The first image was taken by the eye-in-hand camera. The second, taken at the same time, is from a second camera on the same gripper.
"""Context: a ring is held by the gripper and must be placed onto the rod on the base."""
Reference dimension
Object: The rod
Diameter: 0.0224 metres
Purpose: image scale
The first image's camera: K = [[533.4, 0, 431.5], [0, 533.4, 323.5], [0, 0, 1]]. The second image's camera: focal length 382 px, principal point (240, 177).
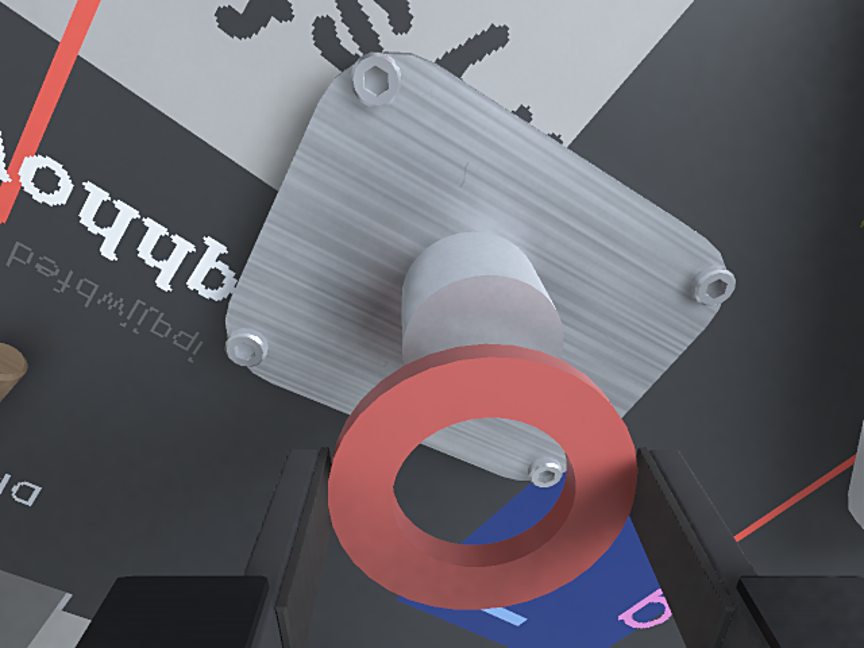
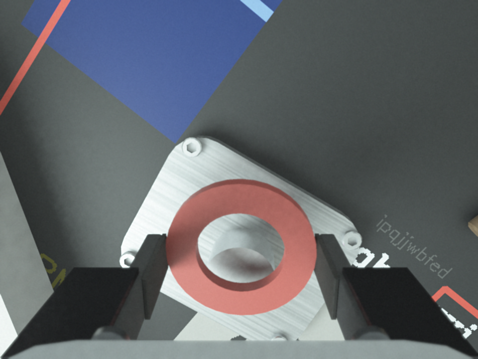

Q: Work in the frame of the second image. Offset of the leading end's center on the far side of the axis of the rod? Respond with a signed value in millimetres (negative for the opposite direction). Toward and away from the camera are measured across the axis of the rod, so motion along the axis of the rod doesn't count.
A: -15

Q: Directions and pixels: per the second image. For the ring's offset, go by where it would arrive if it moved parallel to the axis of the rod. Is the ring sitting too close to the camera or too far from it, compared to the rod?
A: Too close

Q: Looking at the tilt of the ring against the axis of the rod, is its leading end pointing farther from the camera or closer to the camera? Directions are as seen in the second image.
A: Closer
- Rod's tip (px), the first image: (483, 349)
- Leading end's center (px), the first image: (480, 477)
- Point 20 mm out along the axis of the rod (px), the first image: (509, 450)
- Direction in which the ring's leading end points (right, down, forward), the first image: [-0.06, -0.38, 0.93]
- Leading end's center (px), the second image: (241, 246)
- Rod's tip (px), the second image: (239, 281)
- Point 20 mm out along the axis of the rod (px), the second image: (235, 319)
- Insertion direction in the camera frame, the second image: [0.05, -0.23, 0.97]
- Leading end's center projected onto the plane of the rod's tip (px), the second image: (242, 234)
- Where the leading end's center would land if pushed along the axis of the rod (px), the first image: (472, 434)

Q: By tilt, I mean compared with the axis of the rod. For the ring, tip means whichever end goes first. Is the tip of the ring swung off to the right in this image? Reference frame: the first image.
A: No.

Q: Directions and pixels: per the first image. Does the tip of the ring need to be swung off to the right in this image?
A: Yes.
